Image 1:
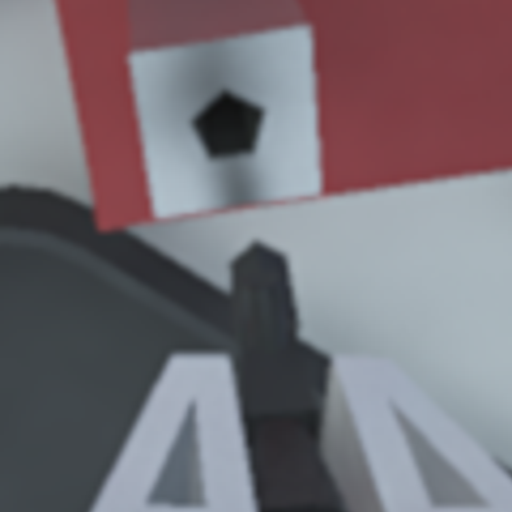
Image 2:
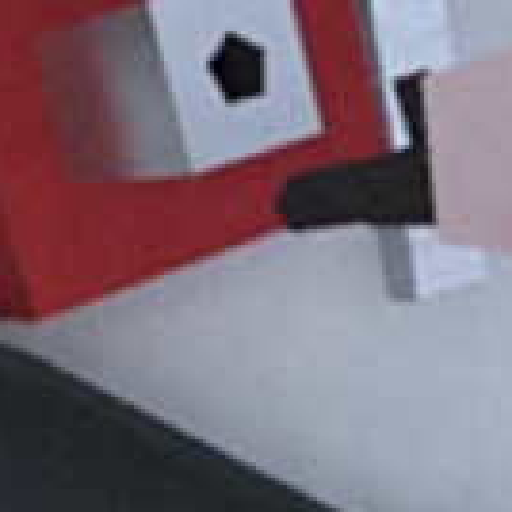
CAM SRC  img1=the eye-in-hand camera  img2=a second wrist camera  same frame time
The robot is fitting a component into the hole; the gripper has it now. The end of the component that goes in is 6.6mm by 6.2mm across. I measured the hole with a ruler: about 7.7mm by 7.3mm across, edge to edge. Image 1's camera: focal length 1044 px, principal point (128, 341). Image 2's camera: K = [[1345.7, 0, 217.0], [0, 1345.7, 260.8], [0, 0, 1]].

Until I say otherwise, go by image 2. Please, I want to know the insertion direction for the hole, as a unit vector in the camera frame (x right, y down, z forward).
[-0.56, 0.00, 0.83]
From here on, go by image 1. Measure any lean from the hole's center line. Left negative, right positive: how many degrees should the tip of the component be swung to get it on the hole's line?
-2.3°
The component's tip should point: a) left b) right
a
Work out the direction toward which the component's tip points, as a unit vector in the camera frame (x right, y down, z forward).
[0.06, -0.49, 0.87]
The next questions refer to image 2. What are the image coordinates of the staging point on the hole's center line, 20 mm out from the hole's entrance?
(356, 44)
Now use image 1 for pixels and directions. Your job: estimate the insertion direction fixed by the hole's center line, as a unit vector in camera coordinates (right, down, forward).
[0.00, -0.55, 0.84]
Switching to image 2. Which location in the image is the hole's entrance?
(238, 68)
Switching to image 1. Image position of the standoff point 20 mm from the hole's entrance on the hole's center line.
(247, 211)
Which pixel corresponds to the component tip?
(259, 265)
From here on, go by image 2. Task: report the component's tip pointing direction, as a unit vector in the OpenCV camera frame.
[-0.50, 0.06, 0.87]
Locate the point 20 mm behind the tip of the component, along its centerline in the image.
(409, 184)
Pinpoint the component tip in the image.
(296, 204)
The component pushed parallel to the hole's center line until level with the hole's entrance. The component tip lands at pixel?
(284, 205)
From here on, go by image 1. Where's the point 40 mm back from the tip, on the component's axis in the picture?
(286, 480)
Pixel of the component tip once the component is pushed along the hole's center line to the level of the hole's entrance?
(256, 256)
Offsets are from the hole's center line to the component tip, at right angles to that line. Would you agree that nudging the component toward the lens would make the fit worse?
No
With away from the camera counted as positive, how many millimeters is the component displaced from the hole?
16.0 mm
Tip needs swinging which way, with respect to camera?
Toward the camera.
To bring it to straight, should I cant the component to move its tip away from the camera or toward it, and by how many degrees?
Tip toward the camera, 4.8°
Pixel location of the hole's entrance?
(228, 127)
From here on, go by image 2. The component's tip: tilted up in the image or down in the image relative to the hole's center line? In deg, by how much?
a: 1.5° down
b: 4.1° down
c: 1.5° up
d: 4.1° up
b
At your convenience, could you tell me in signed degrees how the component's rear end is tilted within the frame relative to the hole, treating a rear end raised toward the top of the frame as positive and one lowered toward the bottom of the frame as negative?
+4.1°
